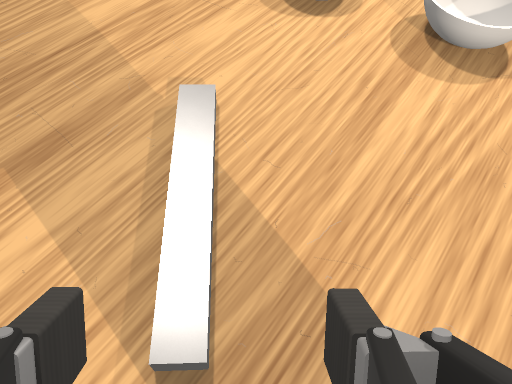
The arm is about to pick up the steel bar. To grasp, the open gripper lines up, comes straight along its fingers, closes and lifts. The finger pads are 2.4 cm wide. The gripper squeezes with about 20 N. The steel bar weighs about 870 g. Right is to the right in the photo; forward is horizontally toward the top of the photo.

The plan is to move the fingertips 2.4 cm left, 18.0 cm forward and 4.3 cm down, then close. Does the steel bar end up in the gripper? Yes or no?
No

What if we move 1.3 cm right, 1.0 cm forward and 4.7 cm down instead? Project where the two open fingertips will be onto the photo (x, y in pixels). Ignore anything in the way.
[154, 334] and [332, 334]

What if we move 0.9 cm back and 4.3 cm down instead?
[113, 379] and [307, 378]

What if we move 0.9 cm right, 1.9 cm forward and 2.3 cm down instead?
[138, 293] and [332, 294]

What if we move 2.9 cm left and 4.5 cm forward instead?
[38, 206] and [240, 209]

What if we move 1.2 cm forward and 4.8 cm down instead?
[126, 331] and [302, 331]

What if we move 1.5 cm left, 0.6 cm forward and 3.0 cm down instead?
[75, 332] and [272, 332]
